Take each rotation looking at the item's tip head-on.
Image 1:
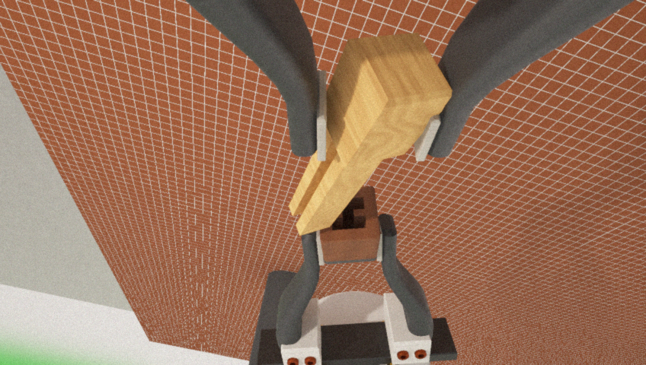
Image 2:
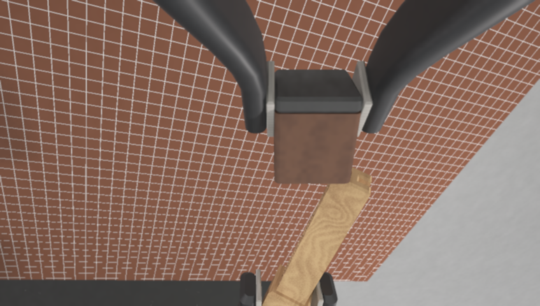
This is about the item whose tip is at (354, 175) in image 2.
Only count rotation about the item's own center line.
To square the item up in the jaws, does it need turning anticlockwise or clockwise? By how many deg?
anticlockwise, 22 deg
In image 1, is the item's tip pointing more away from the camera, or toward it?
away
